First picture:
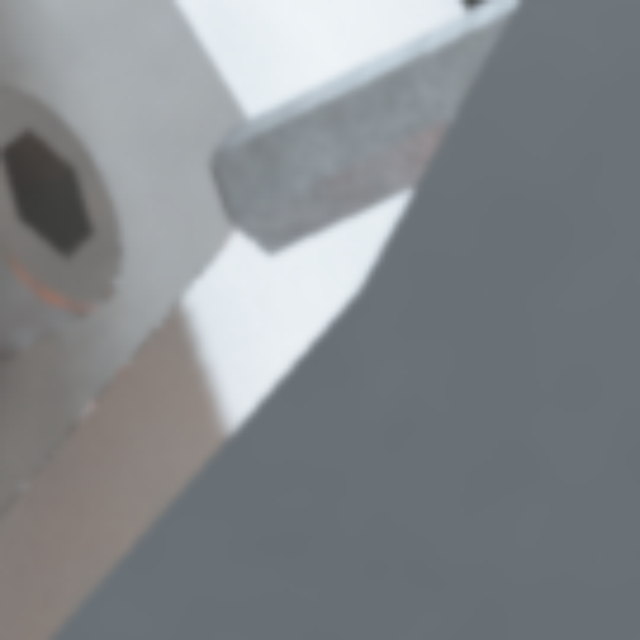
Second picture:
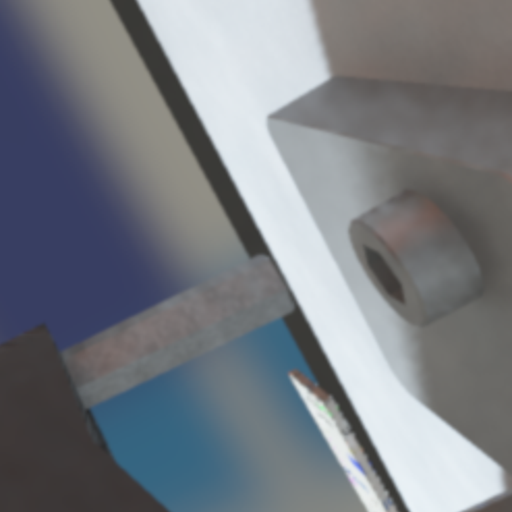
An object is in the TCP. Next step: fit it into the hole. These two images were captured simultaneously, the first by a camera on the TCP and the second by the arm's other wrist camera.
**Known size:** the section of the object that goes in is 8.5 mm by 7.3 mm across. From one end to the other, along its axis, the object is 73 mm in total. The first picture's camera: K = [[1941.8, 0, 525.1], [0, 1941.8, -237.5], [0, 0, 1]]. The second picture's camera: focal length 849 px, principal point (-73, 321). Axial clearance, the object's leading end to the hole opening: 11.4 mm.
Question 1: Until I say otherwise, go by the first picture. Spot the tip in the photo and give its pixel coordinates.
(242, 195)
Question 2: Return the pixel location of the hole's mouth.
(47, 192)
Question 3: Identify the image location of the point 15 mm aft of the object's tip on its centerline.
(450, 94)
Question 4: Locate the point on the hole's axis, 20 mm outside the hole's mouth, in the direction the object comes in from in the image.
(305, 42)
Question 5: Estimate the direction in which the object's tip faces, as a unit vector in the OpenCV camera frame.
[-0.87, 0.45, 0.19]
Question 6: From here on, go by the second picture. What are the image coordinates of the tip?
(279, 280)
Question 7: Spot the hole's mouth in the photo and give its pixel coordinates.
(384, 274)
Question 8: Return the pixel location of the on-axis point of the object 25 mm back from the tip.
(99, 367)
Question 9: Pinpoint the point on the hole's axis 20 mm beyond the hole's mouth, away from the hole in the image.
(238, 352)
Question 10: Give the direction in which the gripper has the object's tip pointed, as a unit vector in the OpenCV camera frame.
[0.87, -0.45, -0.19]
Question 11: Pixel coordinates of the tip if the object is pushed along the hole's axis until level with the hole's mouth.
(364, 233)
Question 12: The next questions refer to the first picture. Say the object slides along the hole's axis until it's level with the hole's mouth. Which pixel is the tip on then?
(96, 277)
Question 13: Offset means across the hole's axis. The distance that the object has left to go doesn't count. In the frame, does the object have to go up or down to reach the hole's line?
It has to go up in the frame.
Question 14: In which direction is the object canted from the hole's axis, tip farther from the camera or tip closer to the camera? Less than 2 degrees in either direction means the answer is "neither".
neither
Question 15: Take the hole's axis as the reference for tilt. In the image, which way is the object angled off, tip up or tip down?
Tip up
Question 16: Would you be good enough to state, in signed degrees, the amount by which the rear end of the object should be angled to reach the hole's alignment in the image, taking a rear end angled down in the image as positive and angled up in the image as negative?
-4°
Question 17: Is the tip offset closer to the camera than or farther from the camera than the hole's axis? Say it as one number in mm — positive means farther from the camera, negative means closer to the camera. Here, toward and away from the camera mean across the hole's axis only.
0
